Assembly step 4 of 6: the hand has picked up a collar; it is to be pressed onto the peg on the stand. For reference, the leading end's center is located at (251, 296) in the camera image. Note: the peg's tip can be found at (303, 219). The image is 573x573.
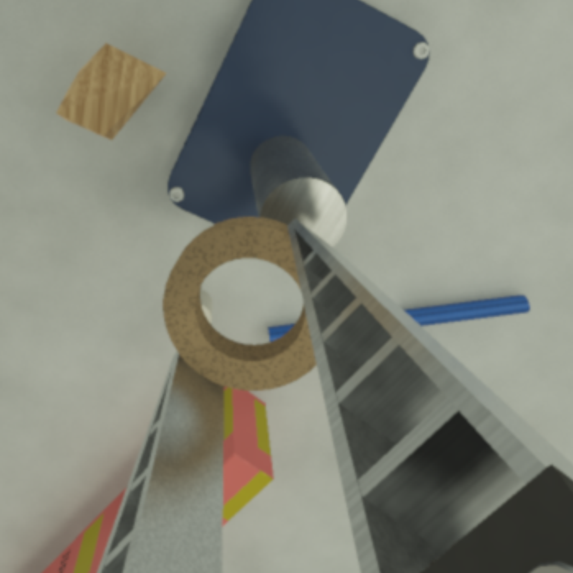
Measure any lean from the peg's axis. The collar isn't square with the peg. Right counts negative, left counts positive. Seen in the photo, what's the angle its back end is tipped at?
4.5°

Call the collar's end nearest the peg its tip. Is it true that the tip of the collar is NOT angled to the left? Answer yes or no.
yes

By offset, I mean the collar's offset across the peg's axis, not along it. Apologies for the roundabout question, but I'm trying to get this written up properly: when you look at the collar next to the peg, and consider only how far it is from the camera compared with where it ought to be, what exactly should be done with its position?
Move it closer to the camera

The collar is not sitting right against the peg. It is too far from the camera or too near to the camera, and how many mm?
Too far from the camera, by 14 mm.

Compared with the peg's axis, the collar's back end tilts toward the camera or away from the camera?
Toward
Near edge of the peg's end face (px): (294, 179)
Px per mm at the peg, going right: 3.6
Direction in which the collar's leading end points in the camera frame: [0.08, -0.19, 0.98]
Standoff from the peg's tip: 11 mm
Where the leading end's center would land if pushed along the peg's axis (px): (249, 278)
